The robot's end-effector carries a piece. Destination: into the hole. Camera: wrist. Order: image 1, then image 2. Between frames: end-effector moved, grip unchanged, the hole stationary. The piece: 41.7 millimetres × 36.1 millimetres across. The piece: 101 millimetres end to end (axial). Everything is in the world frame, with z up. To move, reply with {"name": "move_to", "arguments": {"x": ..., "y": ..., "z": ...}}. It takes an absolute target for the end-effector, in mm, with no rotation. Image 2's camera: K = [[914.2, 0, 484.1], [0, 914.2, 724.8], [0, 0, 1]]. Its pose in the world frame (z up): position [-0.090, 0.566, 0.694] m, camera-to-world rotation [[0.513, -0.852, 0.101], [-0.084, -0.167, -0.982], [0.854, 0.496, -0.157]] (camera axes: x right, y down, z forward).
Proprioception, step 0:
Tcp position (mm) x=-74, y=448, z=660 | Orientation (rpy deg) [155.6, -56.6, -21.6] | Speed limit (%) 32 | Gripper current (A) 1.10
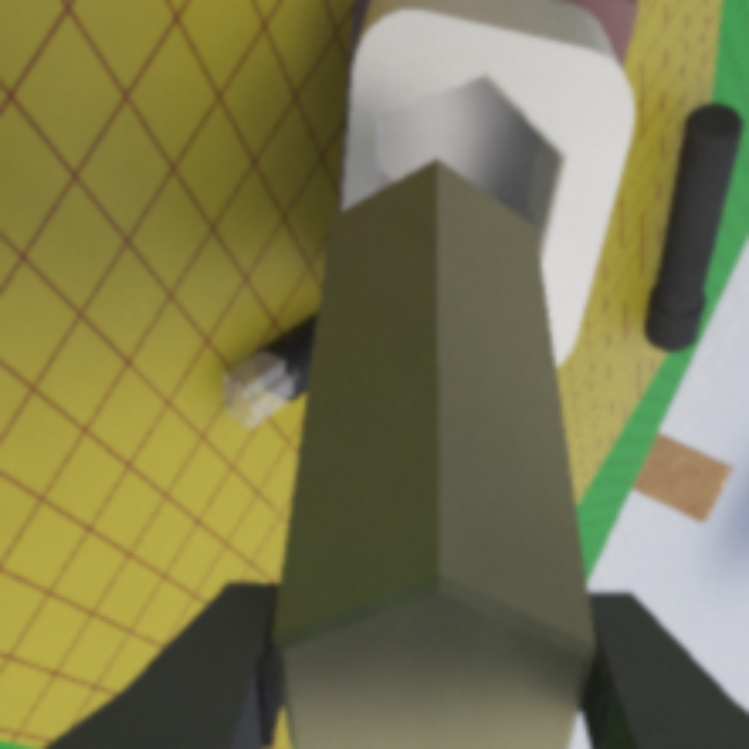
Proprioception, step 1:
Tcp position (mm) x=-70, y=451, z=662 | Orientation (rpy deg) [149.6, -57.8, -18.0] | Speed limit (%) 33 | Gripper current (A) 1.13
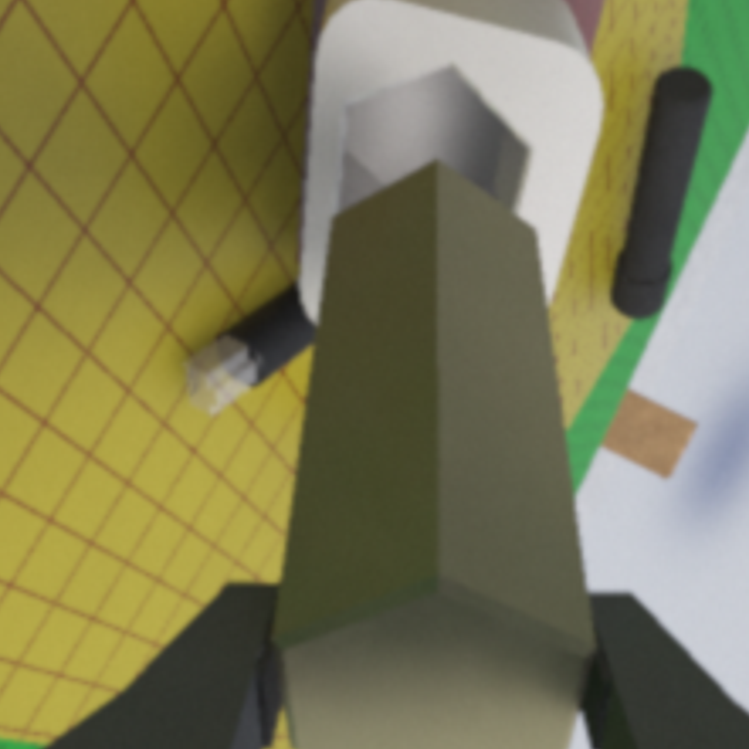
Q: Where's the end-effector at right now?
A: x=-70, y=451, z=662
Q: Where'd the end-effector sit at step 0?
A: x=-74, y=448, z=660
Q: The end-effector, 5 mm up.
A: {"name": "move_to", "arguments": {"x": -70, "y": 451, "z": 667}}
